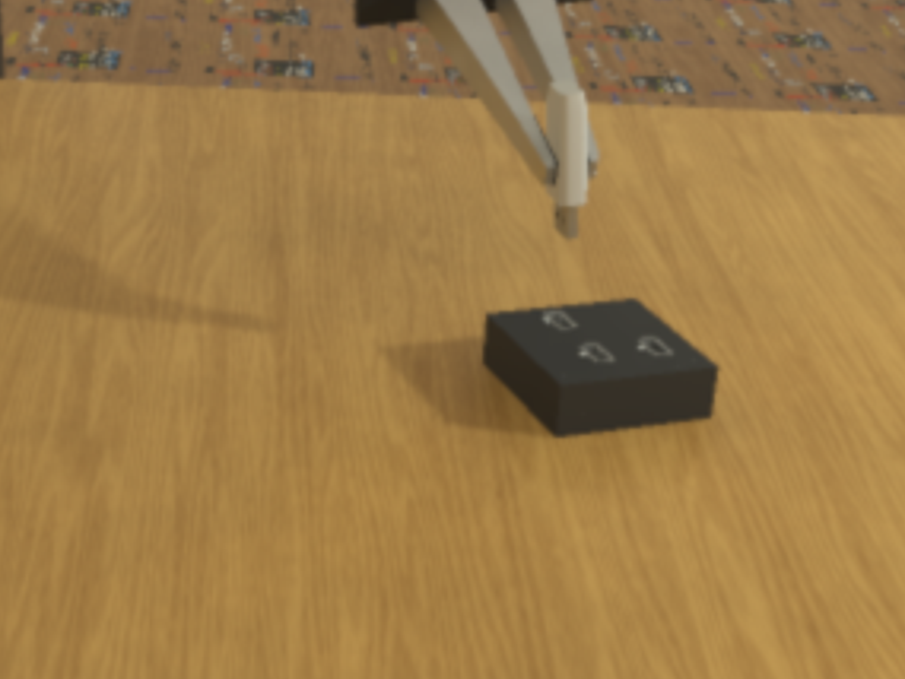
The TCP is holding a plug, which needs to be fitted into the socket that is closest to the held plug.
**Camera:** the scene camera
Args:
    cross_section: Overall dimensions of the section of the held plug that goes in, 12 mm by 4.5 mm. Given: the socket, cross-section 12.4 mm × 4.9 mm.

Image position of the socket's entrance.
[559, 319]
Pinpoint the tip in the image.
[566, 232]
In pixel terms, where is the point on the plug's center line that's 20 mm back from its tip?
[566, 174]
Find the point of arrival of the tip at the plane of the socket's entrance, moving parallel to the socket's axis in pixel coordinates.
[557, 319]
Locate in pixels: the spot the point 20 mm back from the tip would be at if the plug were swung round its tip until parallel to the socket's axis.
[571, 174]
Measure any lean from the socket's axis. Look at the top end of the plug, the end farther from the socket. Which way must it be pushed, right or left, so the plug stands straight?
Right
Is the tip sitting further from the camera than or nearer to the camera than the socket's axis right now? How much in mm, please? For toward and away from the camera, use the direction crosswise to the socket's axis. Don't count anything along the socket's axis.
Hard to tell from this view: somewhere between 4.0 mm nearer and 9.0 mm further. A closer look or another angle would help.
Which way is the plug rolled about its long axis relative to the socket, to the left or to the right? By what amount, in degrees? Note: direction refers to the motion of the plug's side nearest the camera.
Hard to tell from this view: probably between 34° left and 8° right. I'd look again from closer, or from another side.
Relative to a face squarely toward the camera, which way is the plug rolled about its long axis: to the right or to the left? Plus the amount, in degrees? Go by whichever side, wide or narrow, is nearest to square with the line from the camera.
Hard to tell from this view: somewhere between 16° left and 26° right. A closer look or another angle would help.
